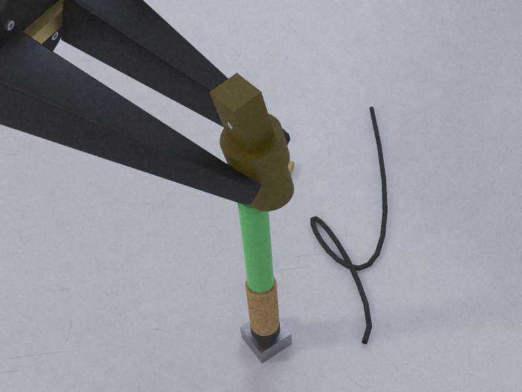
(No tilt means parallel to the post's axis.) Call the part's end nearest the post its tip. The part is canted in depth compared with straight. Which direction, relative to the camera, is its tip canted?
Away from the camera
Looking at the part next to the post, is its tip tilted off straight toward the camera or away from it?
Its tip is tilted off away from the camera.
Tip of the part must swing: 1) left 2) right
1
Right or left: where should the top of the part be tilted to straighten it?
right
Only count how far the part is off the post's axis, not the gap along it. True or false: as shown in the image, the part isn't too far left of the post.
True
